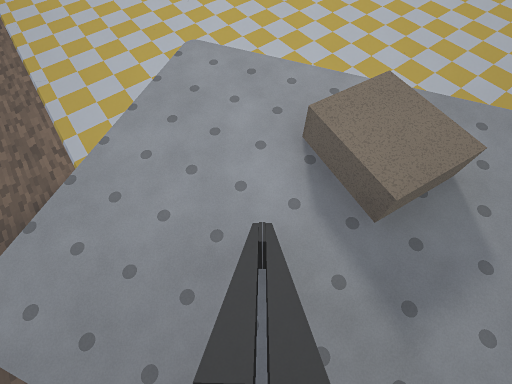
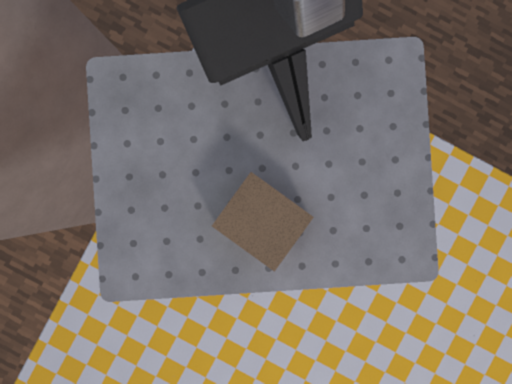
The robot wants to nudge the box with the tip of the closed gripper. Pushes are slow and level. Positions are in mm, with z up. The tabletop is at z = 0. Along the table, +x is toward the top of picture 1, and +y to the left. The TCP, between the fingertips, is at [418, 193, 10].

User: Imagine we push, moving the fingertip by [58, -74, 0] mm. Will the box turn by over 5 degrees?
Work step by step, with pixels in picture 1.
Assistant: The push goes from [262, 234] to [373, 150].
In picture 1, it goes mostly right.
The center of mass is at [382, 141]. Projected to the push's height, it's at [379, 146].
The push's line passes through the center of mass.
Pushing right, through the center of mass, slides it with almost no turn.
Answer: No.
